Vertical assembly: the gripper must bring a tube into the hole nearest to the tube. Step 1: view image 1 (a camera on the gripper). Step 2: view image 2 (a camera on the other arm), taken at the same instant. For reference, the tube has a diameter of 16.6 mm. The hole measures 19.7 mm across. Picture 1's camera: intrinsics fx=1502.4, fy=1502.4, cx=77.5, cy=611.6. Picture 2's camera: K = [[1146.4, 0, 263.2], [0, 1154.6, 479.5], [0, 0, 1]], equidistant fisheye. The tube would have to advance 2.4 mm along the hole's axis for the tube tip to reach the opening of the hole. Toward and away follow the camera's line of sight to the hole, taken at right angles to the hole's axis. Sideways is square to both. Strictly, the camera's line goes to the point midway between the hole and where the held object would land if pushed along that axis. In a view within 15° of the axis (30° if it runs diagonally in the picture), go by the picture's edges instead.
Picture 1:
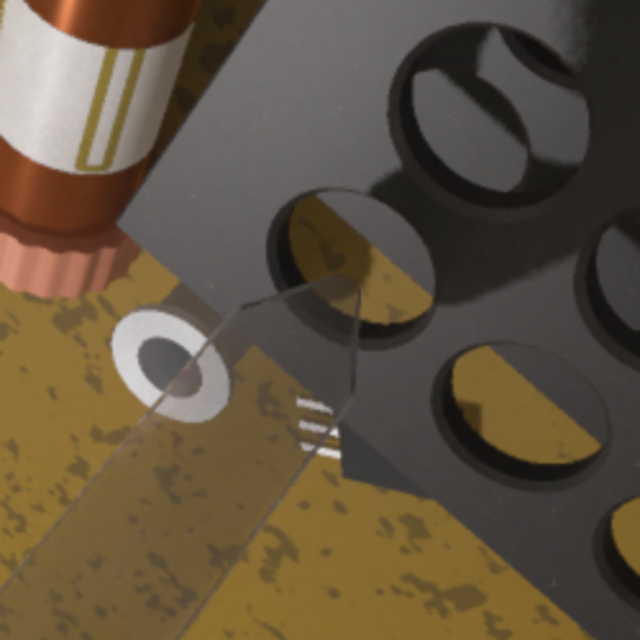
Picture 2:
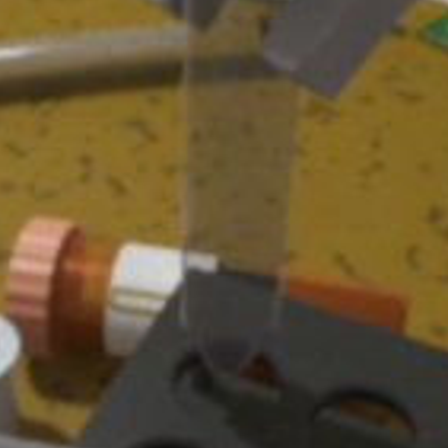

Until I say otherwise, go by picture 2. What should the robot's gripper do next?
It's lined up and straight, so push it straight in.
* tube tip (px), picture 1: (344, 289)
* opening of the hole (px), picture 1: (350, 272)
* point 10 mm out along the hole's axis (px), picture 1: (311, 322)
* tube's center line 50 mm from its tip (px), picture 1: (119, 579)
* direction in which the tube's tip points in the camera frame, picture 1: [0.53, -0.67, 0.53]
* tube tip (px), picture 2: (226, 374)
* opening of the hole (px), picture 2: (229, 381)
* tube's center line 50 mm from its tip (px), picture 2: (238, 148)
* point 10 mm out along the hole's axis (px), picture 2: (231, 342)
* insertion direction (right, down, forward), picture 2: [-0.06, 0.60, 0.80]
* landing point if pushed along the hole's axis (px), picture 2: (225, 383)
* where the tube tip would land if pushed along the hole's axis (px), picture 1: (353, 277)
